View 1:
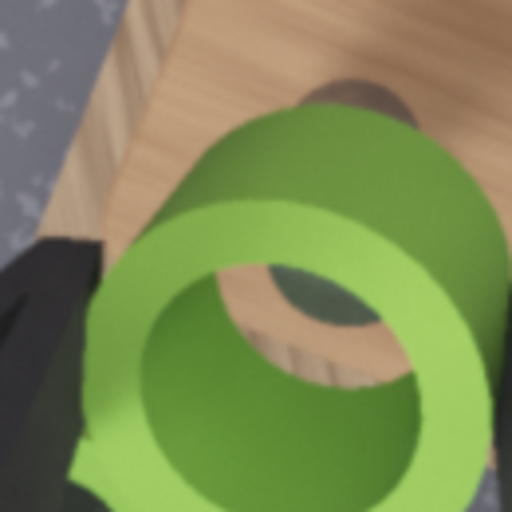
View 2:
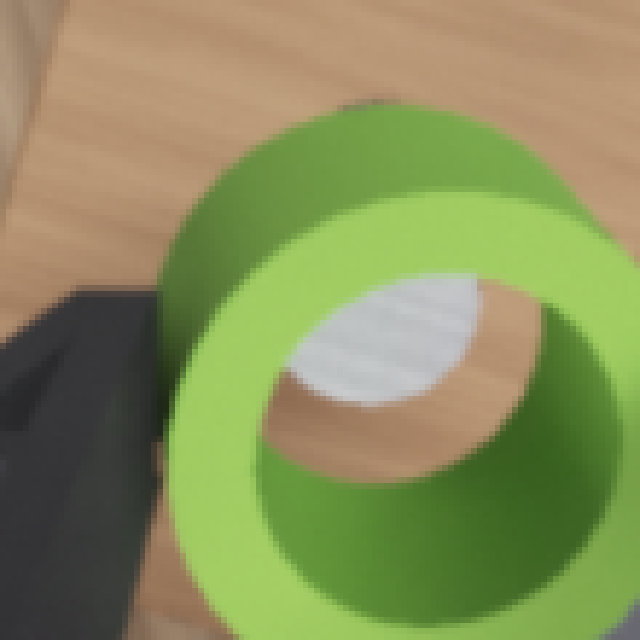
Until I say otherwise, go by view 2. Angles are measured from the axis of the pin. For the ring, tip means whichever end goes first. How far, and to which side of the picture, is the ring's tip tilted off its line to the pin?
10° to the left
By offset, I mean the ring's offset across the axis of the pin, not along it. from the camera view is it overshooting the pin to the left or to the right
to the right
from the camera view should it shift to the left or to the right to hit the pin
to the left
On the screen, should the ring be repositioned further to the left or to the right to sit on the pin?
It should be repositioned further to the left.
